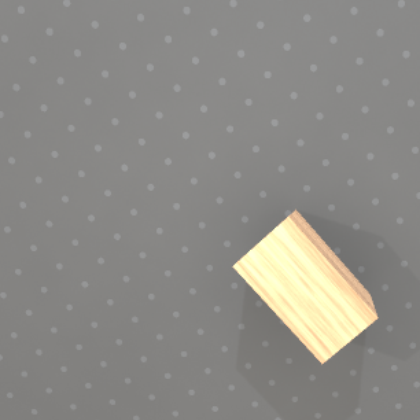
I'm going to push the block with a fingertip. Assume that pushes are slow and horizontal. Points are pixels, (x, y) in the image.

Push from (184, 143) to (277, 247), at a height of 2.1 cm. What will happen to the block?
It slides along with almost no turn.
